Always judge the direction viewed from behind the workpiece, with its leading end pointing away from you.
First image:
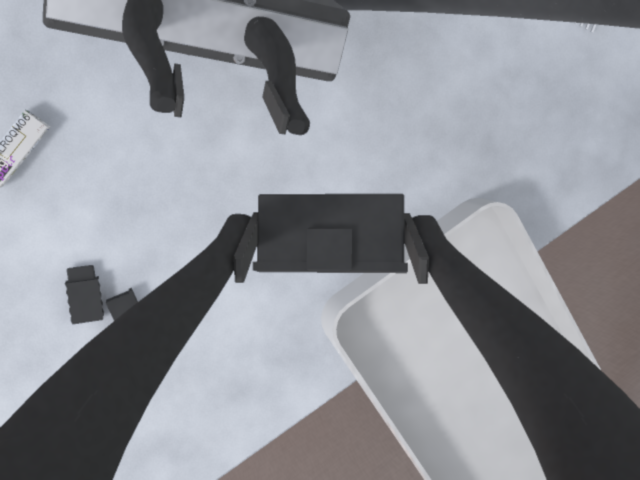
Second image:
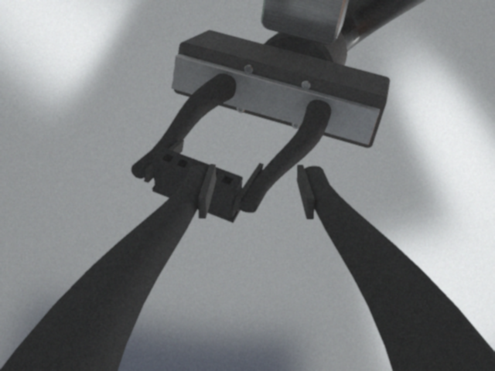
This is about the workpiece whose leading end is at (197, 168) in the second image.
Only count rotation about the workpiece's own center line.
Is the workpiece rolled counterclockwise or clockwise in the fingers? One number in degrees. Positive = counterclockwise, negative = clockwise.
4.4

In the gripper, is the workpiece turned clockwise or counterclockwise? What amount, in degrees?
Counterclockwise, 4.4 deg
